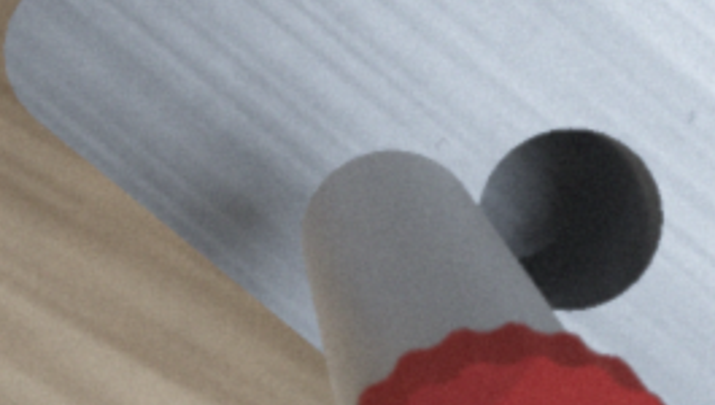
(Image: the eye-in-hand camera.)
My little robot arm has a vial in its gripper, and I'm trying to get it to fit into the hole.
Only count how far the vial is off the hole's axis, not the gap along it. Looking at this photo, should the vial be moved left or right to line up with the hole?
It should be moved right.
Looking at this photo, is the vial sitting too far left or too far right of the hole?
It's sitting too far left.
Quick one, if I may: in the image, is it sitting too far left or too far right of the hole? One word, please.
left
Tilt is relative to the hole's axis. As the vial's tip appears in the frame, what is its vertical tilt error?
Tip tilted up
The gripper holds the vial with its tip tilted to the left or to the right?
The tip is tilted to the right.
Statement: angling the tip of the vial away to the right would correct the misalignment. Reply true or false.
false
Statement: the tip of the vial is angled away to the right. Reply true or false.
true
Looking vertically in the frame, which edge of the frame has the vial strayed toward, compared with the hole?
The top edge
